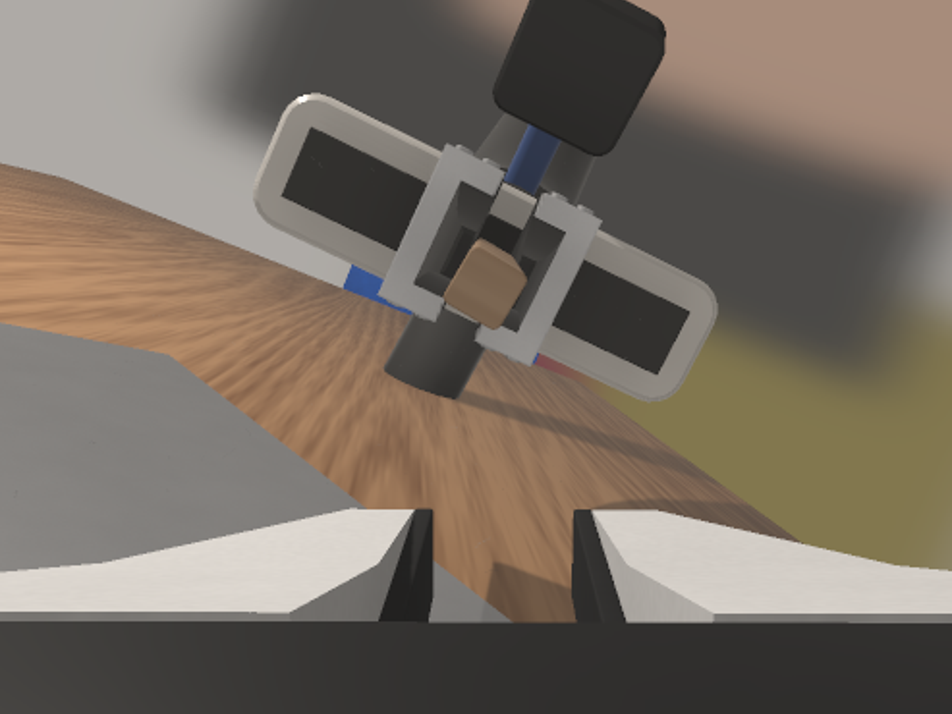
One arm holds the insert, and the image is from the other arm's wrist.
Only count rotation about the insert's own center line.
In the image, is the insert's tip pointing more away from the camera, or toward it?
Toward
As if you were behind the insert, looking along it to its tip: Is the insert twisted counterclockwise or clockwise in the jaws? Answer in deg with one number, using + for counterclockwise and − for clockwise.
5
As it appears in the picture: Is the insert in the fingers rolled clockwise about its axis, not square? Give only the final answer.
Yes
